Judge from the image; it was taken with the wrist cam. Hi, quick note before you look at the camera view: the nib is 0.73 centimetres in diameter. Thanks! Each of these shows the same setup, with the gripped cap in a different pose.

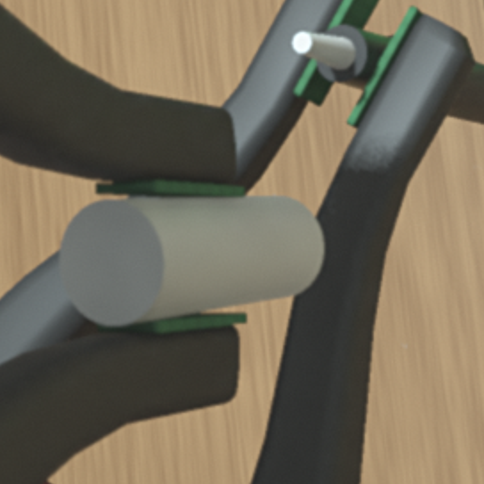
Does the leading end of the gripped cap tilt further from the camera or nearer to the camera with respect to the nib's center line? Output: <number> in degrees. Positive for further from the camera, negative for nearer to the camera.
0
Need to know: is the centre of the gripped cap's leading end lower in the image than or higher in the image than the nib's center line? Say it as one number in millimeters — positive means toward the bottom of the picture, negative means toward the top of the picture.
22
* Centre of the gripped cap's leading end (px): (279, 246)
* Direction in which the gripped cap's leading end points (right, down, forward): [0.40, -0.06, 0.92]

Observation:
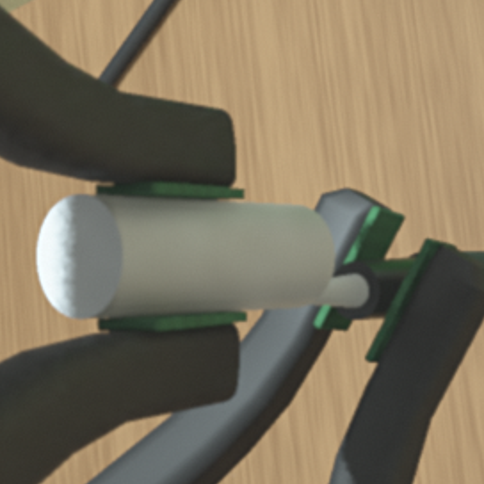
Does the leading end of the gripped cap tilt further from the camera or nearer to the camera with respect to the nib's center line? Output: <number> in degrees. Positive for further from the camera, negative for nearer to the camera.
-2
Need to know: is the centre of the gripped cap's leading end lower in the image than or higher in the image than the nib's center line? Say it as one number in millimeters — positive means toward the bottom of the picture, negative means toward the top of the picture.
-4
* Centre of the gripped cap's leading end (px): (295, 256)
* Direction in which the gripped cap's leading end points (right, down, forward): [0.56, -0.01, 0.83]

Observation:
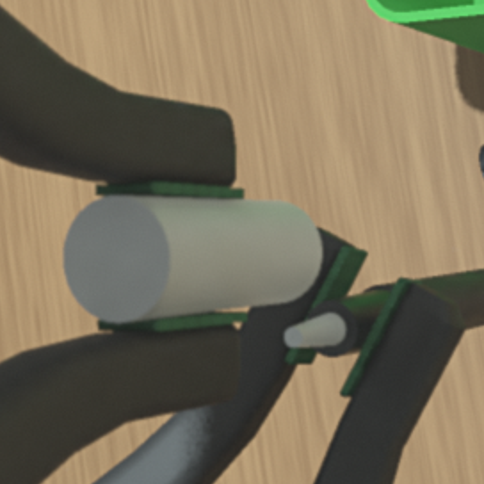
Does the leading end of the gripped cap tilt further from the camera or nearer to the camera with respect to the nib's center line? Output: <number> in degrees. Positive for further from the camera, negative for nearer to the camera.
1
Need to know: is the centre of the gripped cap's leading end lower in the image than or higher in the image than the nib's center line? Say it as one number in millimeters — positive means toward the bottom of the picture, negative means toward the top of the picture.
-9
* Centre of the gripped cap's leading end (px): (276, 251)
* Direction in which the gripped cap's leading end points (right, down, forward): [0.37, -0.03, 0.93]

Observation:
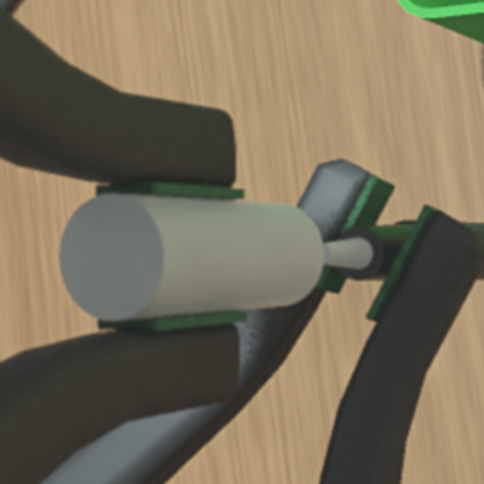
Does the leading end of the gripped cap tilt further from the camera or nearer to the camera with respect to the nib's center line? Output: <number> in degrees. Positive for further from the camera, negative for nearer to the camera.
0
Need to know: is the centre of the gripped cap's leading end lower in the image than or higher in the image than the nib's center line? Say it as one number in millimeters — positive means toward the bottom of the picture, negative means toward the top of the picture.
0
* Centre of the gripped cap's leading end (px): (279, 254)
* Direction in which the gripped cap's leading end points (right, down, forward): [0.40, -0.01, 0.92]

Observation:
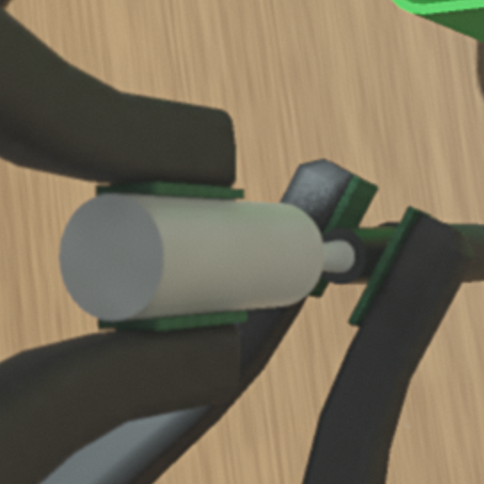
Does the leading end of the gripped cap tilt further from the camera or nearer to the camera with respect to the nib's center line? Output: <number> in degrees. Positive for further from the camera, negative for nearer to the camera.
0
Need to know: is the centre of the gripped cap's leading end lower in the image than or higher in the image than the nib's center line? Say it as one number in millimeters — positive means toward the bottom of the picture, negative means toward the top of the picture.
0
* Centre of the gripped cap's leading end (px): (279, 254)
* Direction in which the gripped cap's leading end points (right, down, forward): [0.40, -0.01, 0.92]

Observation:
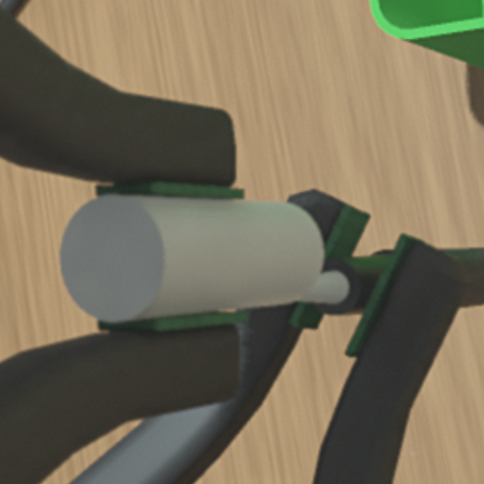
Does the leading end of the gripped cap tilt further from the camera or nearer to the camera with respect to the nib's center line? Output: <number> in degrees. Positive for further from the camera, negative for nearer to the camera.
0
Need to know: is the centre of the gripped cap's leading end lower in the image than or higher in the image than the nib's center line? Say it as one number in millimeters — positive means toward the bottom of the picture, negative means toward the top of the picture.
-4
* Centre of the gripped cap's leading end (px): (279, 252)
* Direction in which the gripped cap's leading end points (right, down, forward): [0.39, -0.02, 0.92]

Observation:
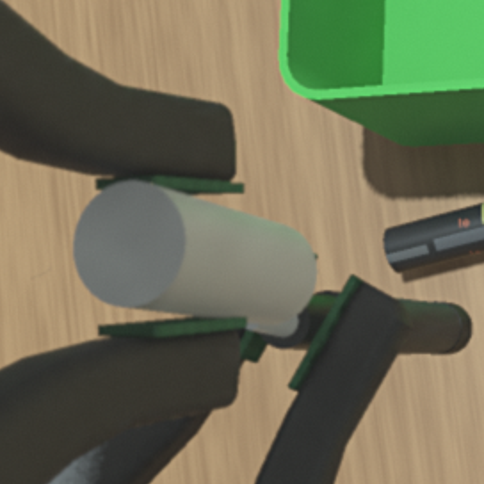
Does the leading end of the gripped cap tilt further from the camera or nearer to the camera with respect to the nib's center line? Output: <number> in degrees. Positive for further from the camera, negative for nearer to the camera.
-1
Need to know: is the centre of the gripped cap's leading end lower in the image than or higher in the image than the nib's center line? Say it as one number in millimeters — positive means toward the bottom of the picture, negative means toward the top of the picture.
-5
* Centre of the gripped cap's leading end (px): (270, 274)
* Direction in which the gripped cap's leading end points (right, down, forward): [0.31, 0.09, 0.95]
